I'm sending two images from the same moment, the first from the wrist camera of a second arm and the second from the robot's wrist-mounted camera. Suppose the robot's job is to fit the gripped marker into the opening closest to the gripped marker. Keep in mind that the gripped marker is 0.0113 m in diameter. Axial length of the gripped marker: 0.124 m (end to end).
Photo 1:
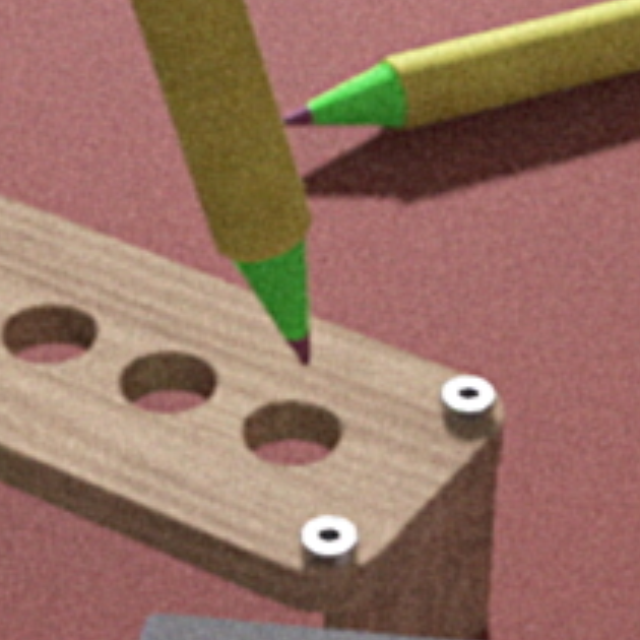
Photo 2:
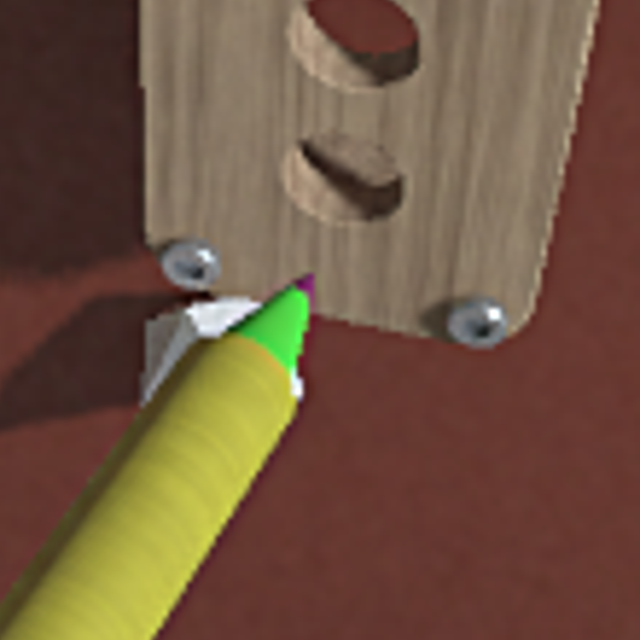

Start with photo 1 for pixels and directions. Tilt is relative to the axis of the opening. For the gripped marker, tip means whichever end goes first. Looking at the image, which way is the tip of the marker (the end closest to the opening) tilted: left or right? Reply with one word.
right

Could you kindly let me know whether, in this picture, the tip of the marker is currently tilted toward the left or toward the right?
The tip is tilted toward the right.

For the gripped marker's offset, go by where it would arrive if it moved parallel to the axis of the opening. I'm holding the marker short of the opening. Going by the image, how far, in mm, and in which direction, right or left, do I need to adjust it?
1.8 mm, left

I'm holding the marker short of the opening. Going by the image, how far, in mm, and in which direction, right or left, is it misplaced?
1.8 mm, right

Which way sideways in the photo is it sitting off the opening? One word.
right

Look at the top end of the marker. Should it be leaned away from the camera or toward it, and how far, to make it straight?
Away from the camera, 2 degrees

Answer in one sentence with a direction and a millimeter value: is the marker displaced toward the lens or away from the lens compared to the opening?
It is displaced 2.2 mm toward the lens.

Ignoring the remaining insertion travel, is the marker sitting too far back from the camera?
No.
